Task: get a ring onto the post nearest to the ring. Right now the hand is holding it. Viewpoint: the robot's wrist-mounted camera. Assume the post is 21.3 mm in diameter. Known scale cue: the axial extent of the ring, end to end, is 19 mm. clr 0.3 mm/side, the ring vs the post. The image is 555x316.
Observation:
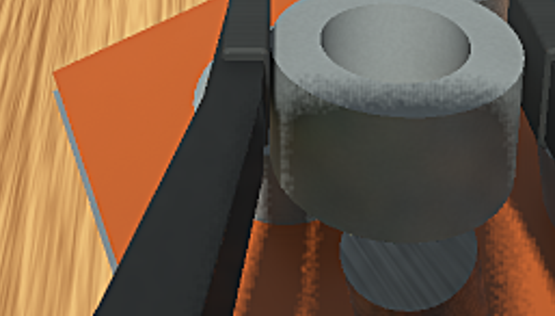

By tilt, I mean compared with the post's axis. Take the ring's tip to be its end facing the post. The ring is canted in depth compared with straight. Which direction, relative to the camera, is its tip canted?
Toward the camera

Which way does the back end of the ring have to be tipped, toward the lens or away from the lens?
Toward the lens

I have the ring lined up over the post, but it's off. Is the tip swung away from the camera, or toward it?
Toward the camera.

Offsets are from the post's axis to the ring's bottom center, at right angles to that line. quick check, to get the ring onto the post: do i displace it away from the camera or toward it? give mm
toward the camera, 4.1 mm

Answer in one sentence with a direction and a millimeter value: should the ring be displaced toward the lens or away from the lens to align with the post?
It should be displaced 4.1 mm toward the lens.

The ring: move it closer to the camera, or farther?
Closer

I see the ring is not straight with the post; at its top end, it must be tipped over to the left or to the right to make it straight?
It must be tipped to the left.

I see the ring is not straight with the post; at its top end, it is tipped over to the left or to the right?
It is tipped to the right.

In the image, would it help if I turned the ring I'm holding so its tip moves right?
Yes
